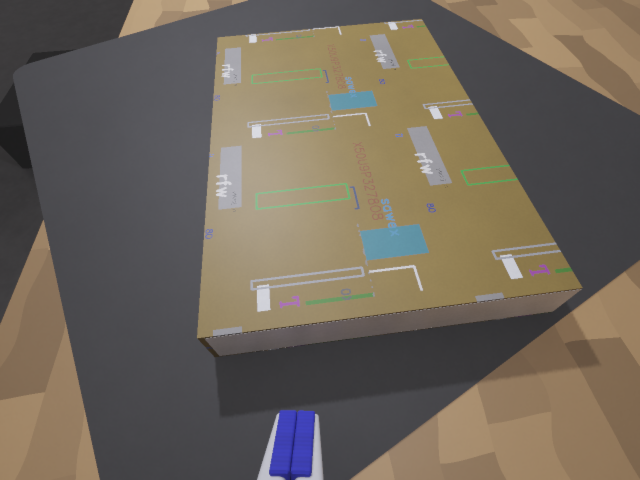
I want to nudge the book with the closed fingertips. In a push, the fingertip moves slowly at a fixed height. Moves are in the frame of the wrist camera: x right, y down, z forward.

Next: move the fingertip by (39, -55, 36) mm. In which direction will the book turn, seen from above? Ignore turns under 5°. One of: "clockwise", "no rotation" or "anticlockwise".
anticlockwise
